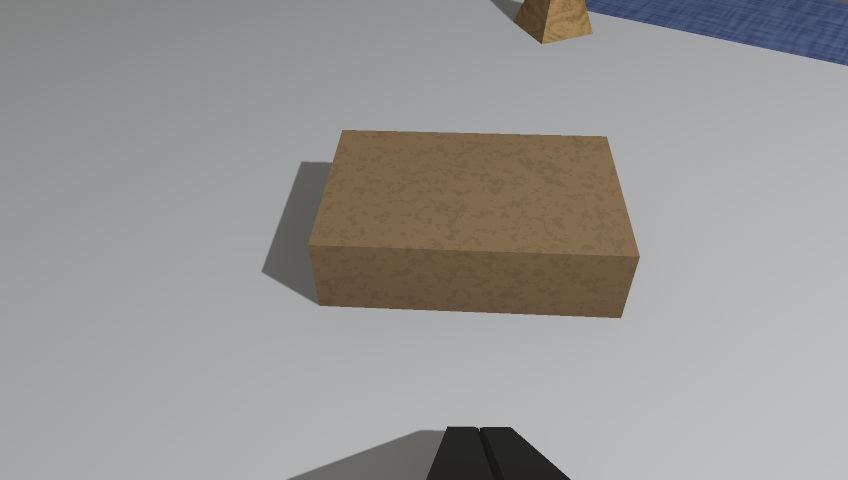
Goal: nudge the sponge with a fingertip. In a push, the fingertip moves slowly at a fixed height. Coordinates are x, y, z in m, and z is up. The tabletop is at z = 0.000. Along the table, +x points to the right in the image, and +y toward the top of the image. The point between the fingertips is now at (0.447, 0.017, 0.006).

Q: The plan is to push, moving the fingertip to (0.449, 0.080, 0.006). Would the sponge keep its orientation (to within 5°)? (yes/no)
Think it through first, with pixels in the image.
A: The push goes from (478, 440) to (472, 267).
In the image, it goes mostly up.
The center of mass is at (470, 216). Projected to the push's height, it's at (469, 232).
The push's line passes through the center of mass.
Pushing up, through the center of mass, slides it with almost no turn.
Answer: yes

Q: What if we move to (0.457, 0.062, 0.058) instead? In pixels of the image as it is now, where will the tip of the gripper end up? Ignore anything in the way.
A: (518, 171)

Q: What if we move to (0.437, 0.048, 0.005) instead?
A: (439, 346)

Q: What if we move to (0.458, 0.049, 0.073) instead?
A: (533, 149)
